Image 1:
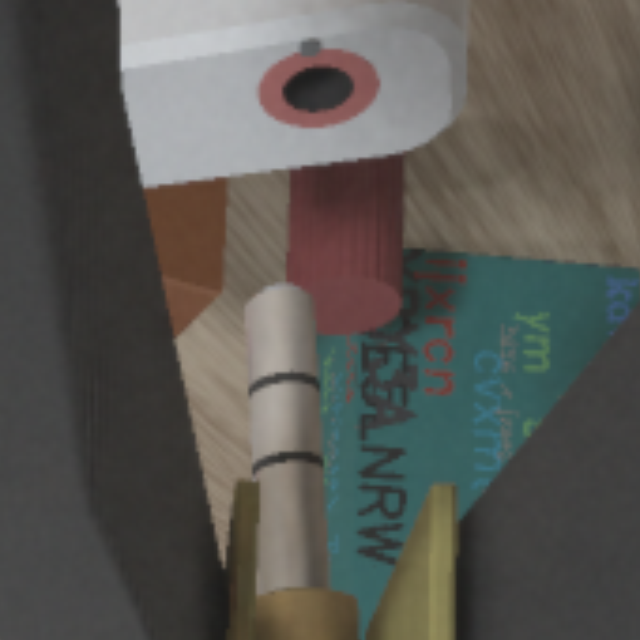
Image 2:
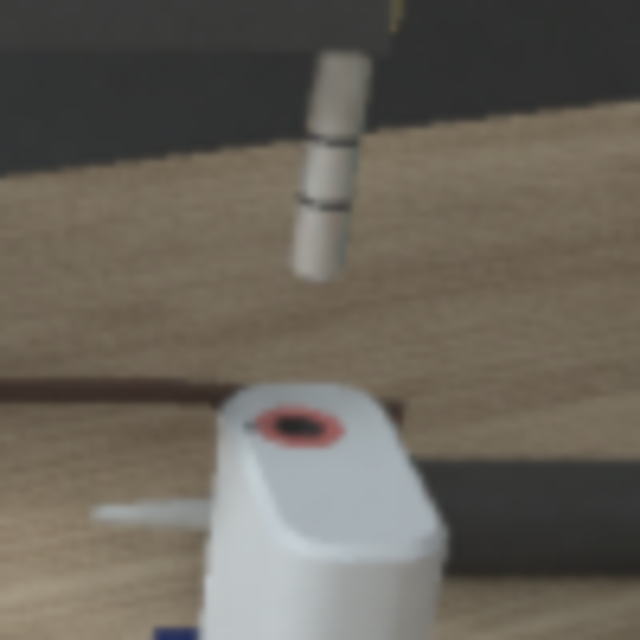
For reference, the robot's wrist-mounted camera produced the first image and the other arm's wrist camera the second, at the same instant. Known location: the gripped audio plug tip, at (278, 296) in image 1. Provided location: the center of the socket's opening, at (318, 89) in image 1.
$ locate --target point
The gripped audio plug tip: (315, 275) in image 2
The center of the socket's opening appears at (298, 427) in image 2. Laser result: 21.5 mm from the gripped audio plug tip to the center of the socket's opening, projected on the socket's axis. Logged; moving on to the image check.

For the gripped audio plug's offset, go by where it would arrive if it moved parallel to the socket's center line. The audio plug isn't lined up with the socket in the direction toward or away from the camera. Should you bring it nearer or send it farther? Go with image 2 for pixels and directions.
Farther
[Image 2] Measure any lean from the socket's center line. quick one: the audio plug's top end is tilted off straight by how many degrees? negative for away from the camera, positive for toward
-5°
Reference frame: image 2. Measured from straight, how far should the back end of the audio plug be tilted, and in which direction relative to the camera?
5°, toward the camera
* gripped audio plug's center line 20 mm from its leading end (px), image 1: (289, 501)
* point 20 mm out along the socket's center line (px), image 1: (311, 282)
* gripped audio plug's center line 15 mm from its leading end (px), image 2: (332, 151)
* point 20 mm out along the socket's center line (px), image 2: (315, 277)
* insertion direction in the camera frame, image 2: [-0.08, 0.81, 0.58]
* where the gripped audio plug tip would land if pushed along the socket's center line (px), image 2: (297, 438)
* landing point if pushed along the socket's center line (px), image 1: (287, 88)
